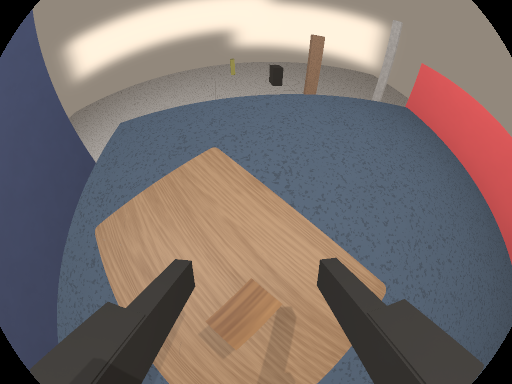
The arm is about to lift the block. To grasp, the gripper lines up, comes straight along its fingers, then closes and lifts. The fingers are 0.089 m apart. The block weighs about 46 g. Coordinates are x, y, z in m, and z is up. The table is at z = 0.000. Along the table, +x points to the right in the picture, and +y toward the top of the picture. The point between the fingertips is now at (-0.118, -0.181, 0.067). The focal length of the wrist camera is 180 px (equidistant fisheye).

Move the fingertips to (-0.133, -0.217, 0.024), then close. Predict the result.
It's held firmly, and lifts cleanly.

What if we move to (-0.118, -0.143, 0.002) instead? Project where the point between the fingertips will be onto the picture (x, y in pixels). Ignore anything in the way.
(256, 252)

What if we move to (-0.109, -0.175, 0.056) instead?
(268, 270)
